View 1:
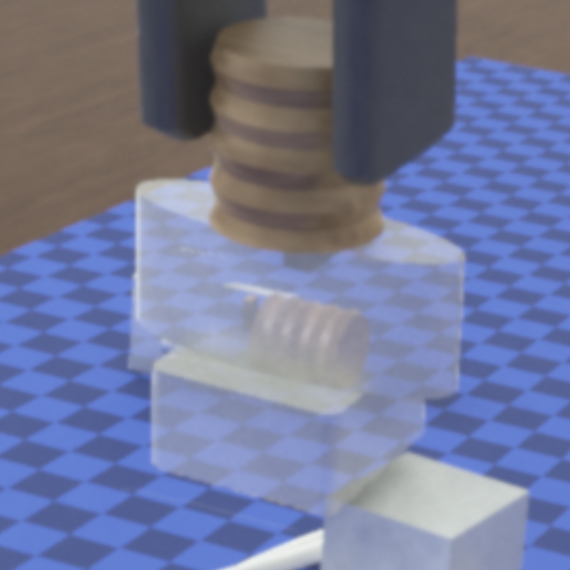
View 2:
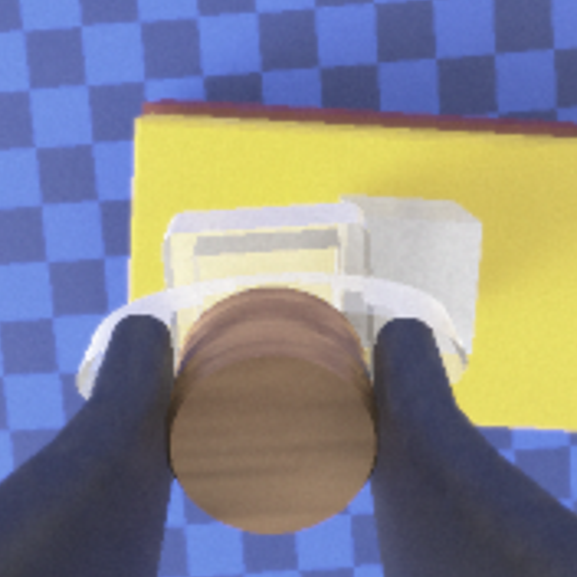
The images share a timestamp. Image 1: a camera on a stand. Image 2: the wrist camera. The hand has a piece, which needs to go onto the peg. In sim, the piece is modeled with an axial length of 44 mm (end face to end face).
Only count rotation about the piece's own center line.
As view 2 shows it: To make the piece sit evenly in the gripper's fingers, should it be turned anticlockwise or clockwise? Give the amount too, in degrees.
clockwise, 4.2 deg

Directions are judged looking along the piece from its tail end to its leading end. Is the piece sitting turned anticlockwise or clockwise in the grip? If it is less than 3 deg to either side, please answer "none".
anticlockwise

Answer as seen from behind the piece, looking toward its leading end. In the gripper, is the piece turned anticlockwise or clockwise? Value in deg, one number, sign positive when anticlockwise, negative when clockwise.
4.2
